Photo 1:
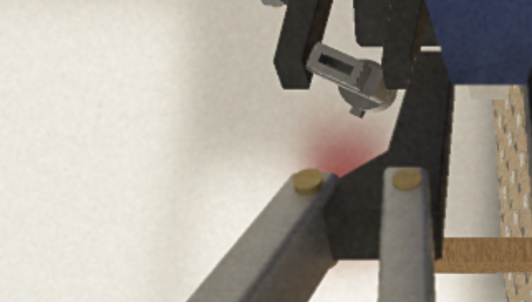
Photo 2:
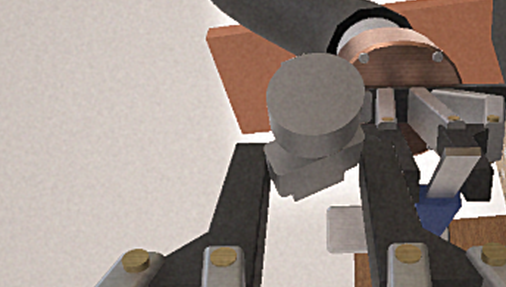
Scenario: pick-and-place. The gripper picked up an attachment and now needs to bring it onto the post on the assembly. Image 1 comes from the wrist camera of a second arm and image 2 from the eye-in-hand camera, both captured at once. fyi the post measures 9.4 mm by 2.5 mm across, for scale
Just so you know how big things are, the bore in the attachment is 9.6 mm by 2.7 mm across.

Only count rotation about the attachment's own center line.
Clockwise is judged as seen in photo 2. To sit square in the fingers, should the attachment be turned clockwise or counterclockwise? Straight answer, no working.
Clockwise
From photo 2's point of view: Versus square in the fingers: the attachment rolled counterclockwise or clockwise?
Counterclockwise
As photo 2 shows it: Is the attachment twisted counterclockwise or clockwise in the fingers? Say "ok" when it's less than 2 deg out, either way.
Counterclockwise
